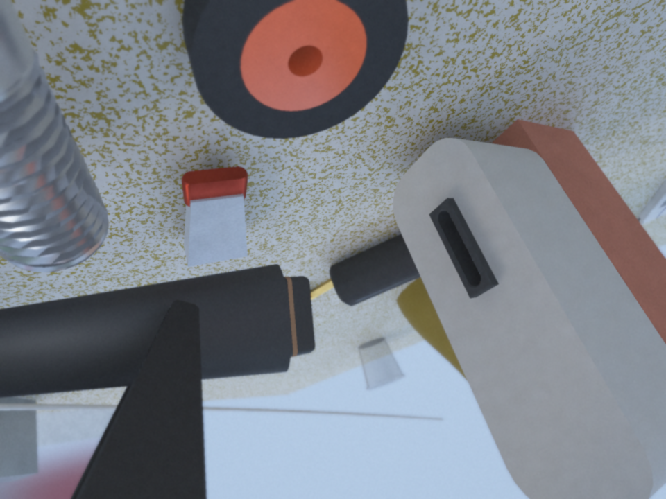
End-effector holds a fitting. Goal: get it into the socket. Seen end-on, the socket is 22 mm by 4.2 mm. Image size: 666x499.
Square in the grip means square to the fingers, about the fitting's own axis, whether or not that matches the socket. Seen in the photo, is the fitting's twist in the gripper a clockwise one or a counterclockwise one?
It's a clockwise twist.
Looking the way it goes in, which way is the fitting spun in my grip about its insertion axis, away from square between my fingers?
Clockwise
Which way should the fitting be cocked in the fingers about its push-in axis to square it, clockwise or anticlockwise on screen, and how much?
anticlockwise, 22°
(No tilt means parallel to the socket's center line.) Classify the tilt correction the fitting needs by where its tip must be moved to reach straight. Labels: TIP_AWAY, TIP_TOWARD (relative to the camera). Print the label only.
TIP_TOWARD
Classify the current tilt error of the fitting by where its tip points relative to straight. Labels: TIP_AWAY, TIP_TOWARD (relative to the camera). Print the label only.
TIP_AWAY
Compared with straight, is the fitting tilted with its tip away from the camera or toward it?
It's tilted with its tip away from the camera.
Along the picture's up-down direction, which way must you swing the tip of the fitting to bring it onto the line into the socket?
Upward
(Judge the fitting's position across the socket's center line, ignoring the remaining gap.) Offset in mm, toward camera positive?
-31 mm
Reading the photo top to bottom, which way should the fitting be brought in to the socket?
Toward the top
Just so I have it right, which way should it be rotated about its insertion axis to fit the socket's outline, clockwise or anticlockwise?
Anticlockwise
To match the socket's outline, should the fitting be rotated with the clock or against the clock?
against
